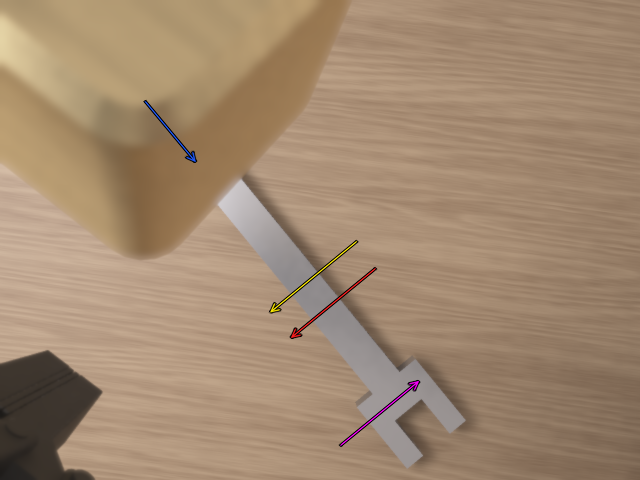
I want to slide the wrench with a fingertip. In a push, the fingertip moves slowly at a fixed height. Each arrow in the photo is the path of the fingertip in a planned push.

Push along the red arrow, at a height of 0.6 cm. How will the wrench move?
It slides, and turns clockwise by about 15° (seen from above).

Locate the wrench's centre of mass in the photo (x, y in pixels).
(317, 298)
